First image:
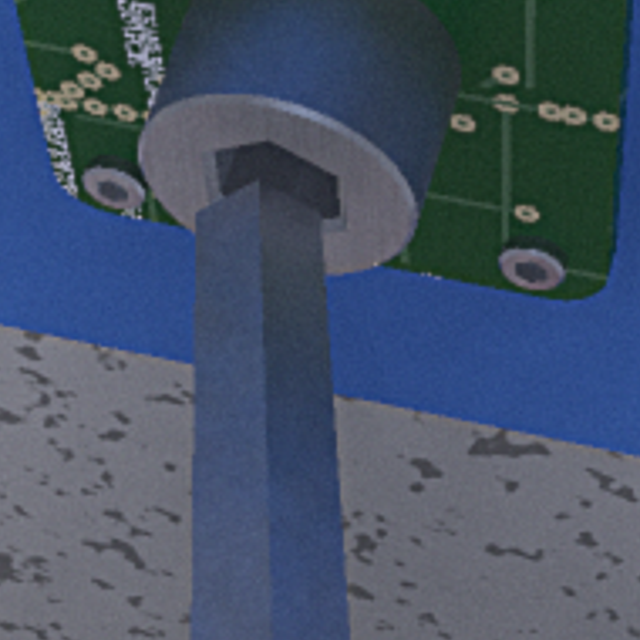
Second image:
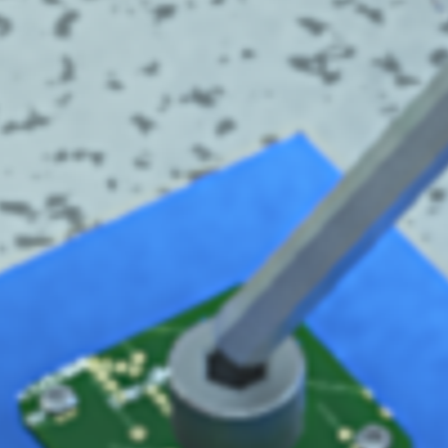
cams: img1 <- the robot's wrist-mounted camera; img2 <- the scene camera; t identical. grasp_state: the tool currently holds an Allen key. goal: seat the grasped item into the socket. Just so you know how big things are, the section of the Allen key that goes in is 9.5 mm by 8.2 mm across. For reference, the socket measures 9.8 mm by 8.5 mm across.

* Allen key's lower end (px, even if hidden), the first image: (257, 241)
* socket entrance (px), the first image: (274, 192)
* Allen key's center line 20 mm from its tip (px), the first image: (262, 393)
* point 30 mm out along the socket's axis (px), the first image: (143, 576)
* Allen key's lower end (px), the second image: (236, 343)
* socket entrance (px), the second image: (236, 363)
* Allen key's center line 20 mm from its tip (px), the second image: (314, 258)
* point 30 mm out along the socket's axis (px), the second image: (232, 213)
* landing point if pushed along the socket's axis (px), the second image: (236, 362)
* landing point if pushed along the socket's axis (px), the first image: (274, 191)
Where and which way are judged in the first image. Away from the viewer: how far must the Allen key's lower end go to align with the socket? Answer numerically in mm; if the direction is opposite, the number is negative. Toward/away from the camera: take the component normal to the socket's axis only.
0
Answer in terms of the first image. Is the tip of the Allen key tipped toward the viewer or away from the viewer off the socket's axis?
away
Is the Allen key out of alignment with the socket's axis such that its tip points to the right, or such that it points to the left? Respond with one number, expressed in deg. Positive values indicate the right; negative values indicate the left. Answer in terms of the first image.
-9
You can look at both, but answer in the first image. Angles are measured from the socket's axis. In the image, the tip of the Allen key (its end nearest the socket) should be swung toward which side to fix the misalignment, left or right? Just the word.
right
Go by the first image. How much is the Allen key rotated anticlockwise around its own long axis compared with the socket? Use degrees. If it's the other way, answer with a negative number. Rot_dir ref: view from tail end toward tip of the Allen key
-1
